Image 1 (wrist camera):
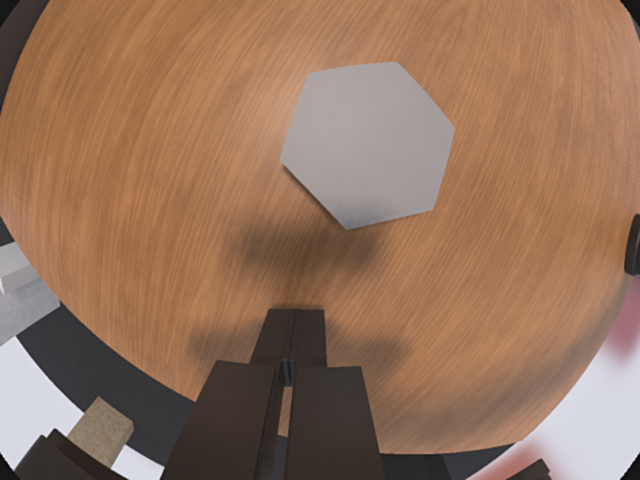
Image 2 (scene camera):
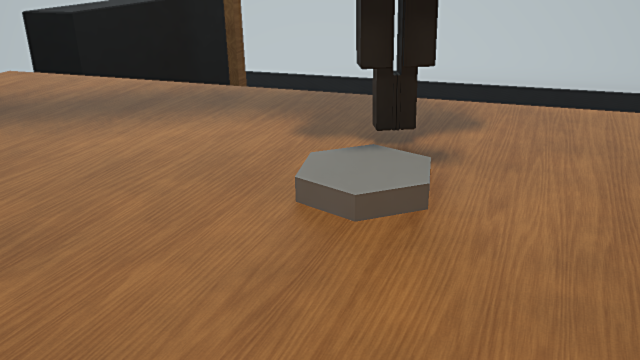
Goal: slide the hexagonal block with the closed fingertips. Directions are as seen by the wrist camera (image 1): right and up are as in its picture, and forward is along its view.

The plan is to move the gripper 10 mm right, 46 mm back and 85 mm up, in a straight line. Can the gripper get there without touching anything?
Yes.

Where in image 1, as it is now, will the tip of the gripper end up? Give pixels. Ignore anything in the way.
(314, 106)

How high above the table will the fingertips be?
35 mm

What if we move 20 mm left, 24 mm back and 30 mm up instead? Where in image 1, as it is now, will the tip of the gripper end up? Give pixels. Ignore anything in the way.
(241, 267)

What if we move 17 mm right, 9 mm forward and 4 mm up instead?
(330, 308)

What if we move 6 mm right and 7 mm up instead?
(309, 308)
